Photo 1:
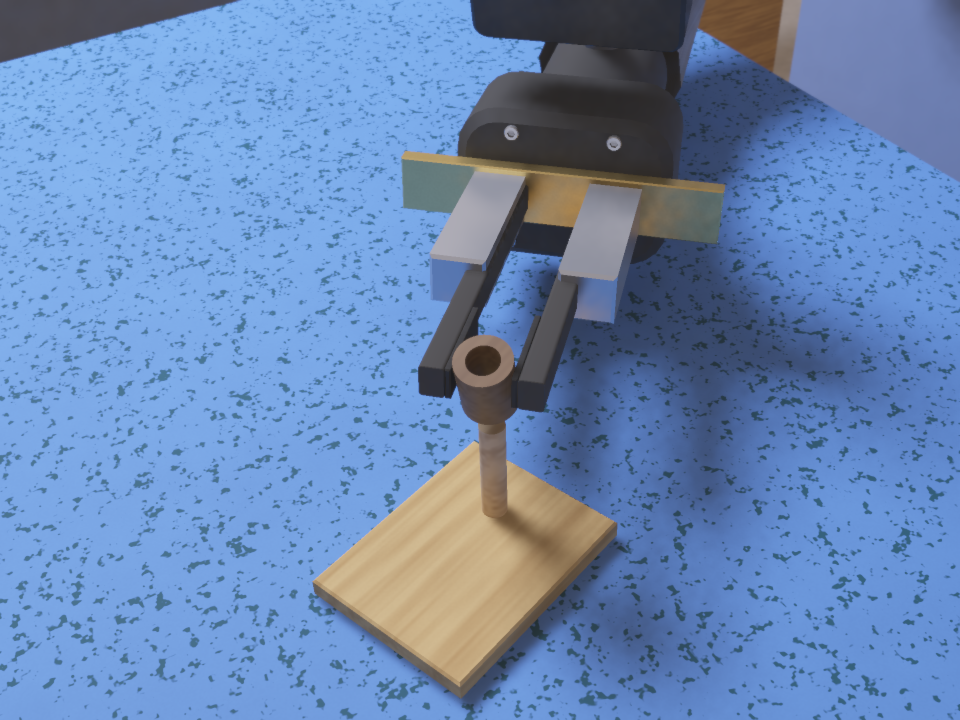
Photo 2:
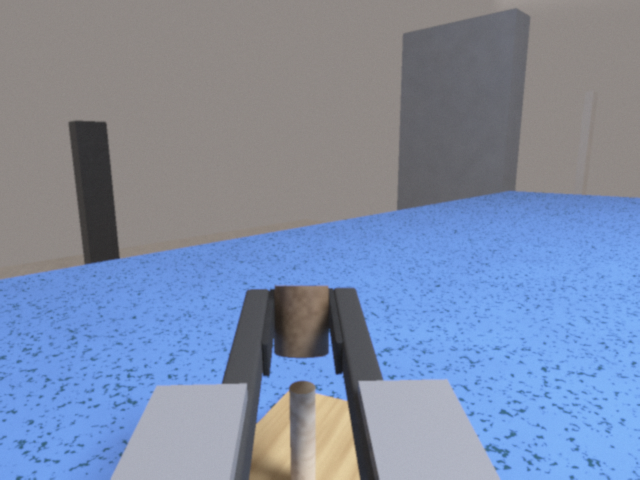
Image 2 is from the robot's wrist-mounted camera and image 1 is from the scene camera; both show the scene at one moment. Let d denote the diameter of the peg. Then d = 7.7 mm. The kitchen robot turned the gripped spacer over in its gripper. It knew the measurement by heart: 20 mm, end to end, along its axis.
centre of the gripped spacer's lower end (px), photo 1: (490, 399)
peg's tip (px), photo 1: (491, 424)
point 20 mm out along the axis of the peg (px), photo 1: (490, 371)
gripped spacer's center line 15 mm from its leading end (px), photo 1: (484, 370)
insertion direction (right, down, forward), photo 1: [0.03, 0.75, 0.66]
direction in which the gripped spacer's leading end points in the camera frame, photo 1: [0.11, 0.54, 0.84]
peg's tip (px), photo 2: (302, 387)
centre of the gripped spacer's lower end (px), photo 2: (301, 353)
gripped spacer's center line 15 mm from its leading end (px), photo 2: (301, 302)
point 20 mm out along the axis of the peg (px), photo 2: (301, 323)
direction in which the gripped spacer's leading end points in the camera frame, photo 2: [0.00, 1.00, -0.08]
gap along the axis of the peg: 0.010 m
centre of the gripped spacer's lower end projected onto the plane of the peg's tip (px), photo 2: (302, 385)
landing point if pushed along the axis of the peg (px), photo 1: (491, 426)
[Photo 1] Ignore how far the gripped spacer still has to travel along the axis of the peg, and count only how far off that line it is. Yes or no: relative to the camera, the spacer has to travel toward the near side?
No
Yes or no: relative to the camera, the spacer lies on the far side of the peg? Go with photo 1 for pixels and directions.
No
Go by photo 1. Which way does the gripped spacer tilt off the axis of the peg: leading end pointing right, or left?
right
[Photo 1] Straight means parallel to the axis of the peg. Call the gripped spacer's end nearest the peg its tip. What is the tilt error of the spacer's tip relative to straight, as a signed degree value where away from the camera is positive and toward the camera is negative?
+16°
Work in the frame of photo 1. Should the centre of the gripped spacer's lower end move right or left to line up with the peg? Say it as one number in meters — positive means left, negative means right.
0.000
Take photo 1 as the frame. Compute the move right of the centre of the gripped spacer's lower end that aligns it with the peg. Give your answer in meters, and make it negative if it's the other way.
0.000
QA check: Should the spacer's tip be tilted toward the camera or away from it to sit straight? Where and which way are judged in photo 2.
The tip should be tilted 17° away from the camera.
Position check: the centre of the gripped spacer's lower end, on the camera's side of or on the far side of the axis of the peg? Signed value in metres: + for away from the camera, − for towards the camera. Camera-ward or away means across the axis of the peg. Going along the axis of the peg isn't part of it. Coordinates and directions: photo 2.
0.001
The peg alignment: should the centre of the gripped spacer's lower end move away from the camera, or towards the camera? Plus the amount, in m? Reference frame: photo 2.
towards, 0.001 m
